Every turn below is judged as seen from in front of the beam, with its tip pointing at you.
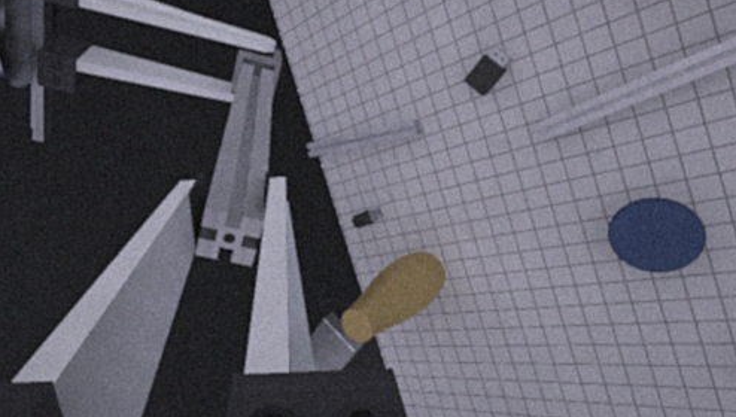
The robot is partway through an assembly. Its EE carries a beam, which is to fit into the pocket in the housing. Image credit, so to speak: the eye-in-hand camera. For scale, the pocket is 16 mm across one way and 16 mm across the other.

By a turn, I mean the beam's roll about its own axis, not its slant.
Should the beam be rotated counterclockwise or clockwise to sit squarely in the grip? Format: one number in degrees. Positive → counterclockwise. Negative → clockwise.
-17.4

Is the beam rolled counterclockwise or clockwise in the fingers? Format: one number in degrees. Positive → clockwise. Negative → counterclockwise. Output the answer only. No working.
-17.4

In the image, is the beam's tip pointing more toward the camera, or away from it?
Away
